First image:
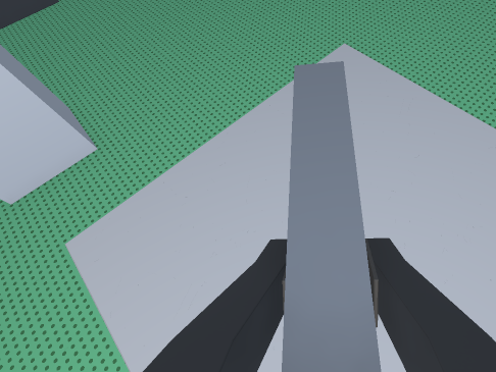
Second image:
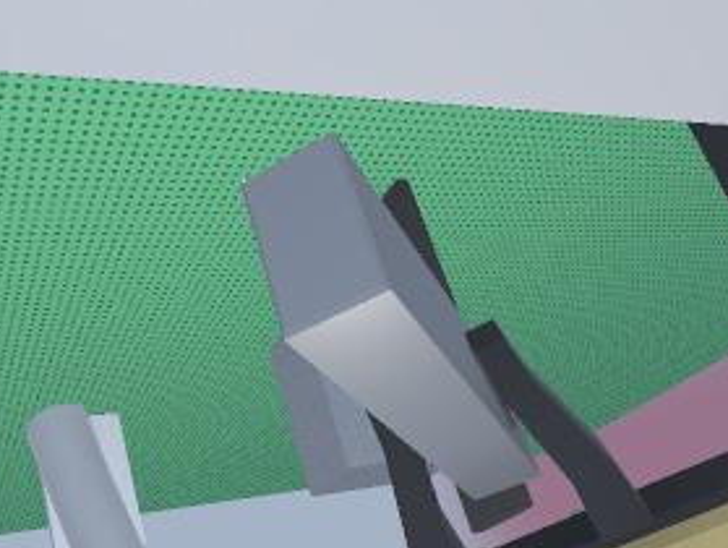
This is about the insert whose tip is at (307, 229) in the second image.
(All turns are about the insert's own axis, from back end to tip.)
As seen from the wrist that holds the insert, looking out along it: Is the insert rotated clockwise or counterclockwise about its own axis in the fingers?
Counterclockwise
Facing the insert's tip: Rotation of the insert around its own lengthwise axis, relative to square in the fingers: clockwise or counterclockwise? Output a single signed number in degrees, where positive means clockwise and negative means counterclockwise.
+4
